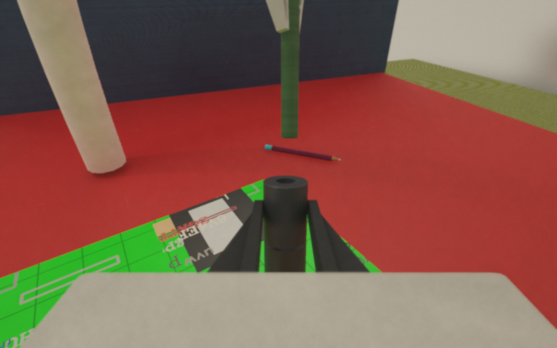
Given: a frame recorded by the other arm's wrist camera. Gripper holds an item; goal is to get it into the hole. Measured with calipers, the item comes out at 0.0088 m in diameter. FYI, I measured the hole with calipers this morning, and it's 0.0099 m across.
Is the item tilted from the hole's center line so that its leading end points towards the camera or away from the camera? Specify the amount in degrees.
Towards, 3.1°

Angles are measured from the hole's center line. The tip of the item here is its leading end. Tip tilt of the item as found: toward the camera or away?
As found, the tip is tilted 3.1° toward the camera.

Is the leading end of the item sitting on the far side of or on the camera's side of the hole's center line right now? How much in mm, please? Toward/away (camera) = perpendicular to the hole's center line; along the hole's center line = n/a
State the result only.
Far side, 8.5 mm

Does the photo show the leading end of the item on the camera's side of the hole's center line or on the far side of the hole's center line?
Far side

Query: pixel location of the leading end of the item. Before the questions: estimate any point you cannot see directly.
[289, 138]

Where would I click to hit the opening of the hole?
[285, 180]

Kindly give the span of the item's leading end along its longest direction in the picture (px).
14 px

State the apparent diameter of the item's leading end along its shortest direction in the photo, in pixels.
1 px

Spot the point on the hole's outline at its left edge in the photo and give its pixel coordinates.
[275, 180]

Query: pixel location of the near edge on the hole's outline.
[285, 183]

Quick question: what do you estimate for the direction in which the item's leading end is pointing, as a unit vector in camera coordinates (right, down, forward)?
[0.00, 0.98, 0.20]

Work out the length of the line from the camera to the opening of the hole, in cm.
13.9 cm

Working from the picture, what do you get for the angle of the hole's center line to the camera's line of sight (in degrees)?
74.1°

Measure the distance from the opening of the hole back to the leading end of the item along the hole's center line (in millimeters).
20.5 mm

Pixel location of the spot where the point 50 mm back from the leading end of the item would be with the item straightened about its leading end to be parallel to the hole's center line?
[290, 31]

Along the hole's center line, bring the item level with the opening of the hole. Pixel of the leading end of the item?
[289, 176]
